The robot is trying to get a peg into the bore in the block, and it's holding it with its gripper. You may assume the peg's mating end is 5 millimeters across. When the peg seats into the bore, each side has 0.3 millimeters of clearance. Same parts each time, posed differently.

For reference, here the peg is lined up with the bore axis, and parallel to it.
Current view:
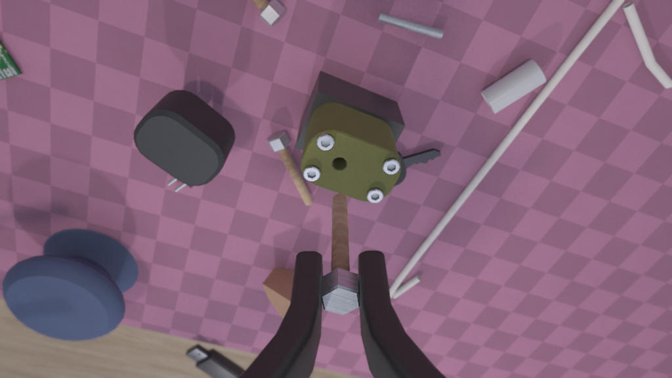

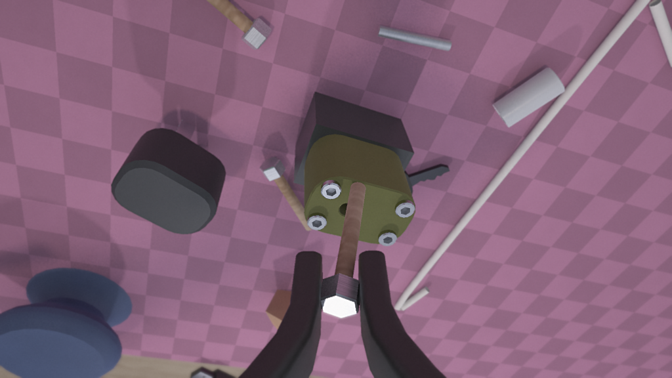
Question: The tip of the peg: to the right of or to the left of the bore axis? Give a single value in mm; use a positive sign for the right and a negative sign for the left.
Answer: 4.7
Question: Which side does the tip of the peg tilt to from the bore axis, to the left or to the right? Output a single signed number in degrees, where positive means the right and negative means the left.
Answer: 12
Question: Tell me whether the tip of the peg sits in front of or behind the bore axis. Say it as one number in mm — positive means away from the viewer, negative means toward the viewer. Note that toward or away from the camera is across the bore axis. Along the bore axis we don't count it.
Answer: -9.9
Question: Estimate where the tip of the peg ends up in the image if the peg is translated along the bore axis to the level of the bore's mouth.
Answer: (358, 184)

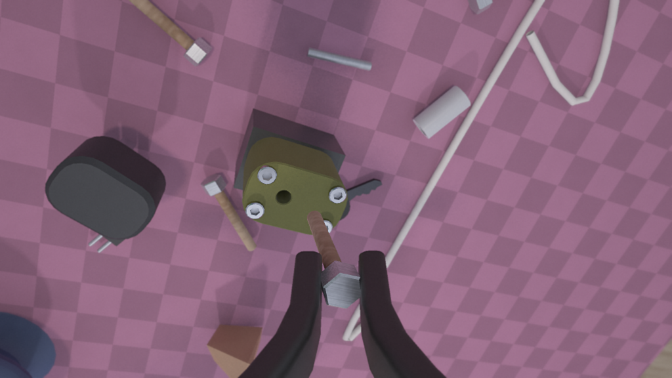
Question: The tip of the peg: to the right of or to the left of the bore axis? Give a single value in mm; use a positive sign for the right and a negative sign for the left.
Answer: 8.8
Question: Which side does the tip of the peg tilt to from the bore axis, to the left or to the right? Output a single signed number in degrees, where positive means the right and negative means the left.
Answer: -2
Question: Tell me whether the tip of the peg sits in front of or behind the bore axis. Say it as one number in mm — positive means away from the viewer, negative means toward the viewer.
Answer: 2.8
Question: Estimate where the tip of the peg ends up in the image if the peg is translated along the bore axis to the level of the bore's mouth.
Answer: (309, 198)

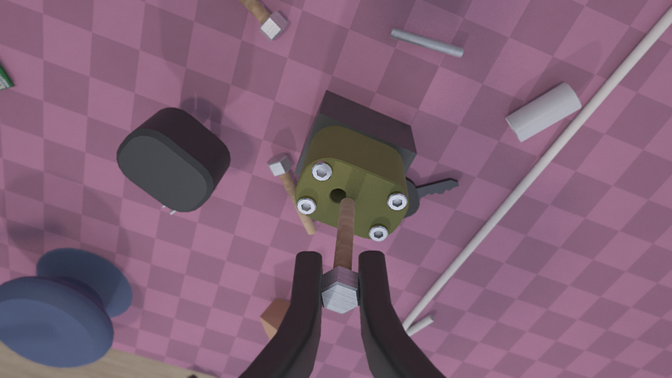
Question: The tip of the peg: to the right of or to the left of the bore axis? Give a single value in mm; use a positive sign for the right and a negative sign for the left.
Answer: 3.4
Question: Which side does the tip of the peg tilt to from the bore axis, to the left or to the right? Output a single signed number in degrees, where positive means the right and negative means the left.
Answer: 0
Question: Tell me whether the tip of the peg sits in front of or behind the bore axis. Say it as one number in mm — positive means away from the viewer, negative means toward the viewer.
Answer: 1.9
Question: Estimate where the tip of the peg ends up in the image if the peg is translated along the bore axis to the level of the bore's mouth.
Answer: (347, 201)

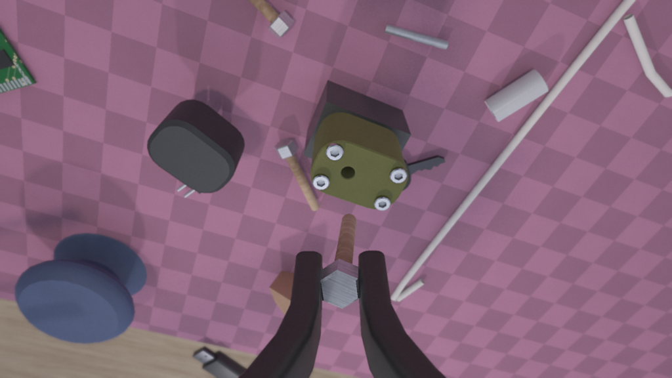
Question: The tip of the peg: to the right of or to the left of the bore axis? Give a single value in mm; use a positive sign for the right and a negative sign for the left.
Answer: -0.3
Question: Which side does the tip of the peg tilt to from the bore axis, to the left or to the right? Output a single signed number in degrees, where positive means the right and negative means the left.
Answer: 4
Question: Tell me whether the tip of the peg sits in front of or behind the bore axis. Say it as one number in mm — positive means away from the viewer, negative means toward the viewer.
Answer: 2.9
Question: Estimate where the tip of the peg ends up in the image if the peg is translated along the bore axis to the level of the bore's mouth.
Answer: (347, 179)

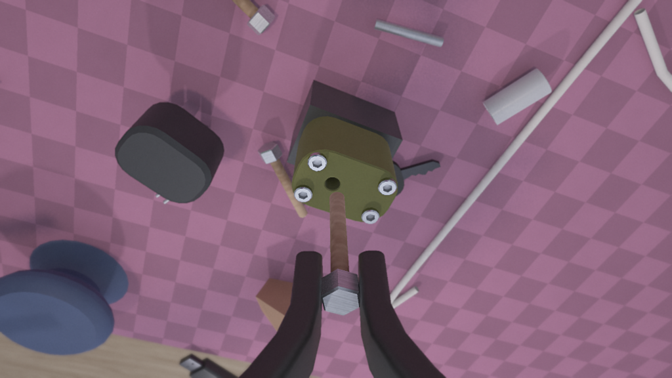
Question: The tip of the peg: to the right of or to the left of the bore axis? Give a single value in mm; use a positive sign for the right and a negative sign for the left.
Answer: 1.6
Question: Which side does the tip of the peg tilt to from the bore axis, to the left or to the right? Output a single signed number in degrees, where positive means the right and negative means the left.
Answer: -1
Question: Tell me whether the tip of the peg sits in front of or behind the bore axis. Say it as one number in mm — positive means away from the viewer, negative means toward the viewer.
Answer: -2.7
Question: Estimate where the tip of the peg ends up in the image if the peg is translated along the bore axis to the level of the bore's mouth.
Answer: (336, 177)

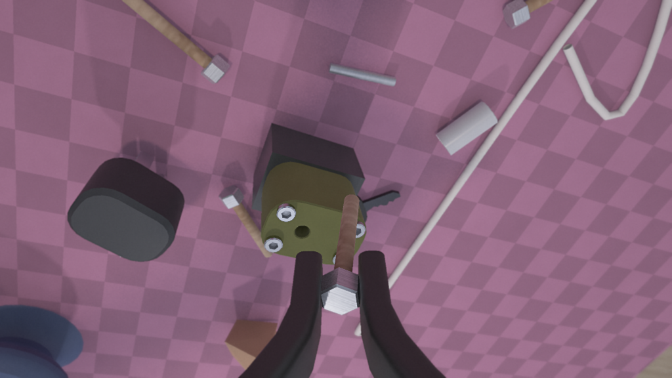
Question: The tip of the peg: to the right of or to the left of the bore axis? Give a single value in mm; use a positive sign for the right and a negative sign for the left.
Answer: 19.0
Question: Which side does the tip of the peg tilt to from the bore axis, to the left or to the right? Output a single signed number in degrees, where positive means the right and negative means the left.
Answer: 14
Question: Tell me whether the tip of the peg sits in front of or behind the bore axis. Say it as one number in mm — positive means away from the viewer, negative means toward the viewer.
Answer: -13.6
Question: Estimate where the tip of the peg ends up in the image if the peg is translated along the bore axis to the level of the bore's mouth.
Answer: (349, 190)

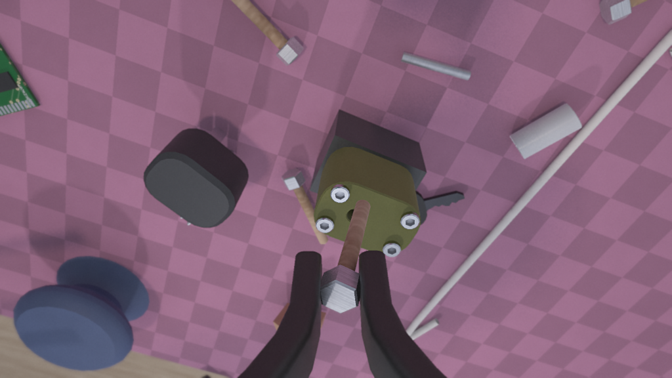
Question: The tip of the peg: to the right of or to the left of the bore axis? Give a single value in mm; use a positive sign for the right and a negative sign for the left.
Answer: 2.9
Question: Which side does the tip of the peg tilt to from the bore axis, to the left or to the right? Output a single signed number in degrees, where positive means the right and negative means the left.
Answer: 7
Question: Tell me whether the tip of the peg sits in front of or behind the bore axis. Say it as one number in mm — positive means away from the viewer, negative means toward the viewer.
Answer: -8.5
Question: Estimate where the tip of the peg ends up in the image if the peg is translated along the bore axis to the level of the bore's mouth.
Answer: (363, 196)
